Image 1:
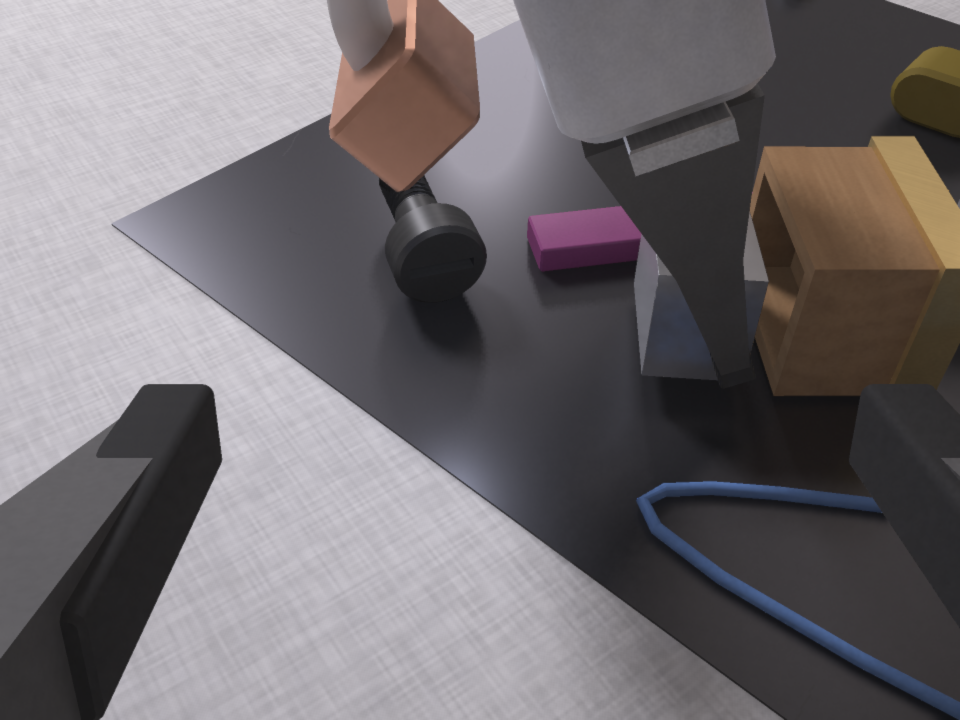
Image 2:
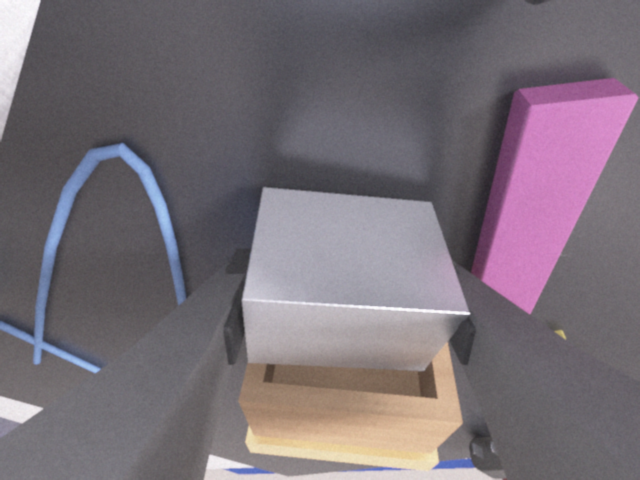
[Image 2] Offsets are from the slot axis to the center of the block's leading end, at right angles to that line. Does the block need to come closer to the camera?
Yes.

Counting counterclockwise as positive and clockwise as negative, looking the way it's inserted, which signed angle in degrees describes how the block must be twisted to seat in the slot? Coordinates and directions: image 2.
-5.0°

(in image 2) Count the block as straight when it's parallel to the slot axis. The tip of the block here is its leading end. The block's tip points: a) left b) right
a

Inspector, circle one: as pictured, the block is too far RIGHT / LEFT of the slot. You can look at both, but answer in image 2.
Left
